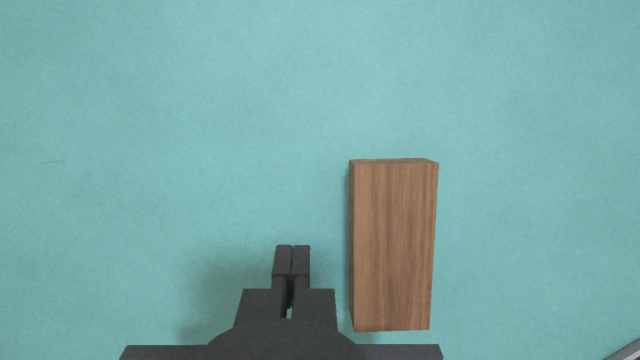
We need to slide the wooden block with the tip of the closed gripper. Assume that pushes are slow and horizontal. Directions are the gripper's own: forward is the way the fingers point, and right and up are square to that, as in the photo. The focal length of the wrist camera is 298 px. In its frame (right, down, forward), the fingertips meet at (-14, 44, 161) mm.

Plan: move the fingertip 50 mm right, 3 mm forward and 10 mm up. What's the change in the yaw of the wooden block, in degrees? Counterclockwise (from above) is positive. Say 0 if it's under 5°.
0

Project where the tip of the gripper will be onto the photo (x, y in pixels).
(386, 244)

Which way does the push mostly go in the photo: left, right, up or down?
right

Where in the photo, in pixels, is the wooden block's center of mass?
(389, 244)

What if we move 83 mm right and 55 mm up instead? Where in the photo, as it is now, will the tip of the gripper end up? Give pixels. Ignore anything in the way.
(470, 171)

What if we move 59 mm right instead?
(401, 262)

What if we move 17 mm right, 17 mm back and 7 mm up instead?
(327, 276)

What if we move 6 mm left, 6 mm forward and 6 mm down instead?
(283, 262)

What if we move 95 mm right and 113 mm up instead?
(541, 32)
